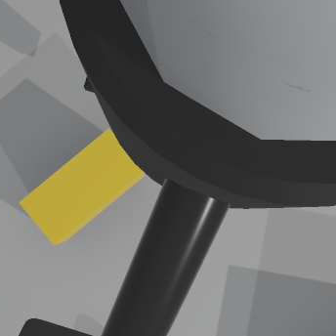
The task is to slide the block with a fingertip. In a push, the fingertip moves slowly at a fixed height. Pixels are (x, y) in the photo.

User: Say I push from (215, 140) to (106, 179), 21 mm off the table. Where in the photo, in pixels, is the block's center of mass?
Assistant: (86, 188)

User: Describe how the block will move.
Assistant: It slides along with almost no turn.
